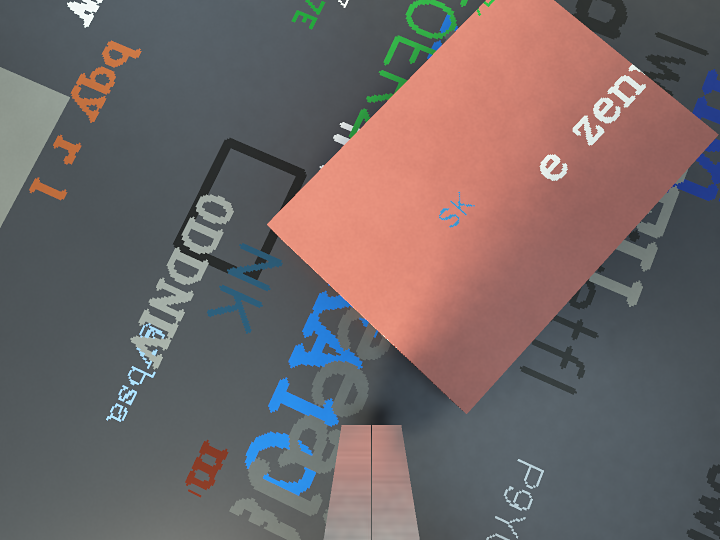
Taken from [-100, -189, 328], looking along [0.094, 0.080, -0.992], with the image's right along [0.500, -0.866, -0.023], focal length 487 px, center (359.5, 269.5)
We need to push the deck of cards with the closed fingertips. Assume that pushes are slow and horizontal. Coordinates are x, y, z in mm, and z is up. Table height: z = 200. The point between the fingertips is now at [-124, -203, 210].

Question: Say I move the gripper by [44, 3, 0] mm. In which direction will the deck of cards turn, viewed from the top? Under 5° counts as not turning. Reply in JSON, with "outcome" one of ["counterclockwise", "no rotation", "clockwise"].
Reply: {"outcome": "no rotation"}
